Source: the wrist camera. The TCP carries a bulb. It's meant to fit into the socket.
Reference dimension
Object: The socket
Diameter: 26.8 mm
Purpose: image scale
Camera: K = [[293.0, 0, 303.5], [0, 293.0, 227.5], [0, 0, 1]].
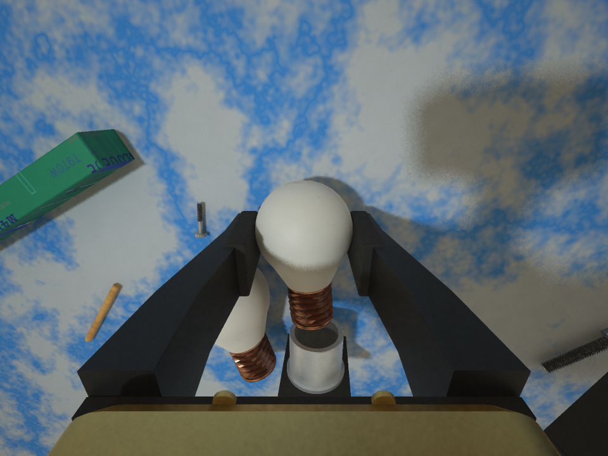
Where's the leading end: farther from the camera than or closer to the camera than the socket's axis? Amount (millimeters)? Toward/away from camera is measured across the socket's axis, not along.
farther, 2.4 mm
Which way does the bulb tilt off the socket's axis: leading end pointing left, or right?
right
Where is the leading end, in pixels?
(312, 316)
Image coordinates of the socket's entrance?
(316, 331)
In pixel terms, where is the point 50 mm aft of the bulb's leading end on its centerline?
(305, 241)
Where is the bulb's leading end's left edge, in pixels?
(292, 317)
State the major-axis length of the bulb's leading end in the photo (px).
39 px
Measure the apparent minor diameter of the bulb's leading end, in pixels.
25 px
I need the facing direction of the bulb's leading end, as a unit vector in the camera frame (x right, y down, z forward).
[0.09, 0.93, 0.36]
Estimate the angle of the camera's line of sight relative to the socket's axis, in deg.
49 degrees
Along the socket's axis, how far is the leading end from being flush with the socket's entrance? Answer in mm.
9.3 mm
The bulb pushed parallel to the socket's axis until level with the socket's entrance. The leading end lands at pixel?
(311, 329)
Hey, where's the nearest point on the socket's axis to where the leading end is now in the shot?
(316, 319)
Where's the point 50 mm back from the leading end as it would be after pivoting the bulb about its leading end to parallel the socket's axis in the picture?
(313, 241)
